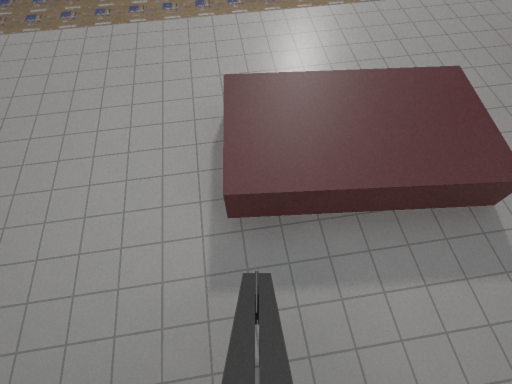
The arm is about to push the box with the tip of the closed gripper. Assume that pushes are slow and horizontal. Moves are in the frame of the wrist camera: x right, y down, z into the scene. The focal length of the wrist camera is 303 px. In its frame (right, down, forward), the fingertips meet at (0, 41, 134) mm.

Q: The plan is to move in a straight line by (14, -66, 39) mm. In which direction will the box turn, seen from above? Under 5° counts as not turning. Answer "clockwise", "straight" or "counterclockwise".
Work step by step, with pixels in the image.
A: The push goes from (256, 285) to (280, 148).
In the image, it goes mostly up.
The center of mass is at (351, 136). Projected to the push's height, it's at (355, 128).
The push's line passes left of the center of mass.
Pushing up, left of the center of mass, turns it clockwise.
Answer: clockwise

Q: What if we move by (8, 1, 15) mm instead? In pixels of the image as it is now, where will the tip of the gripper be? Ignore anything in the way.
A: (272, 277)
